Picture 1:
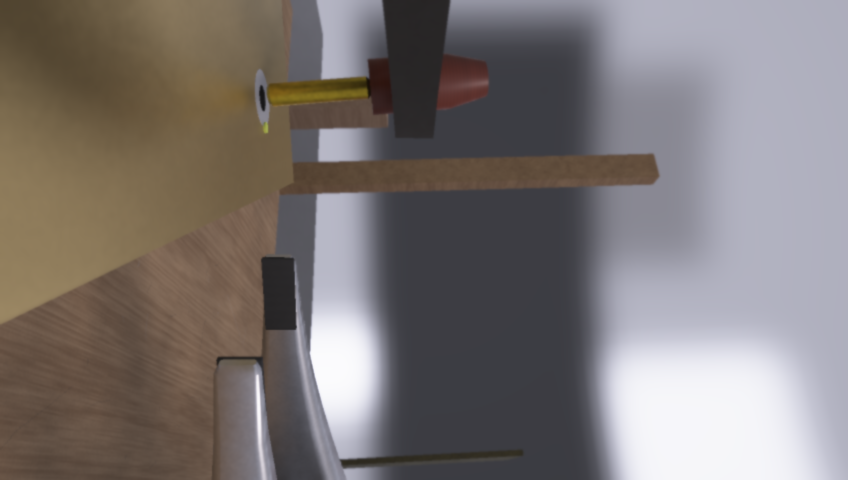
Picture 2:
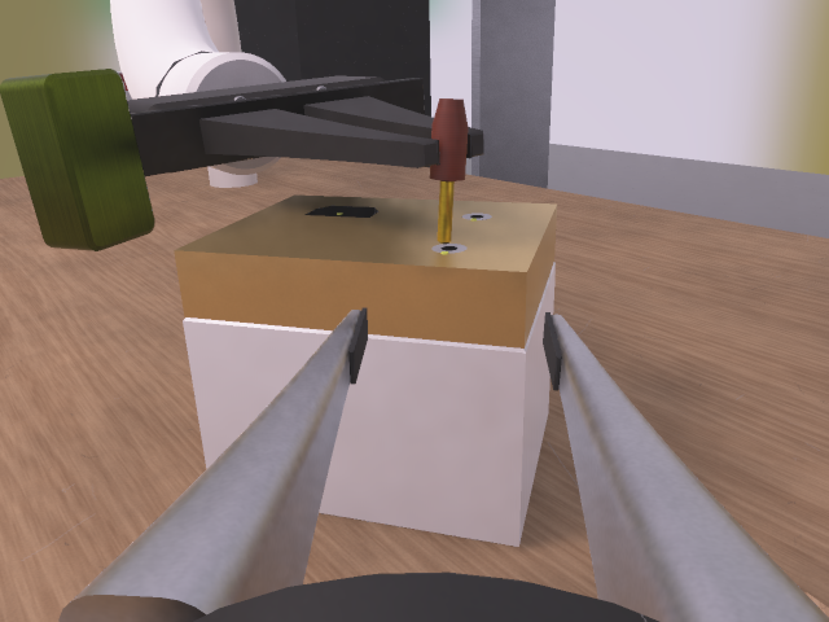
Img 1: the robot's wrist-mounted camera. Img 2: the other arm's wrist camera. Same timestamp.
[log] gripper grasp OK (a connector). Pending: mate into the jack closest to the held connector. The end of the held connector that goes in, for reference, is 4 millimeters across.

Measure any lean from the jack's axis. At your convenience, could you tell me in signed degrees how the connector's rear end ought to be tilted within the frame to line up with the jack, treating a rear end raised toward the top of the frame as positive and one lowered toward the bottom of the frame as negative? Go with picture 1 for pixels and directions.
-3.3°
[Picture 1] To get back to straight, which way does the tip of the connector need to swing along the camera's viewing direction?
Away from the camera
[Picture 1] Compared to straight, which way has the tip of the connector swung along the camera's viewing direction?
Toward the camera
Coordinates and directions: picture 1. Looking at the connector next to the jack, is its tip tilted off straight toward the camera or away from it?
Its tip is tilted off toward the camera.
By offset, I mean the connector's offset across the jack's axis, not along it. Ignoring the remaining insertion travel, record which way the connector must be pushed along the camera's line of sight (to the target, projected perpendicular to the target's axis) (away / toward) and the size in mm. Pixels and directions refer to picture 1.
Away, 1.6 mm
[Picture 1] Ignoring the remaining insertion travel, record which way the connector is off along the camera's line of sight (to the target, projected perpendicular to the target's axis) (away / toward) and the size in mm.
Toward, 1.6 mm
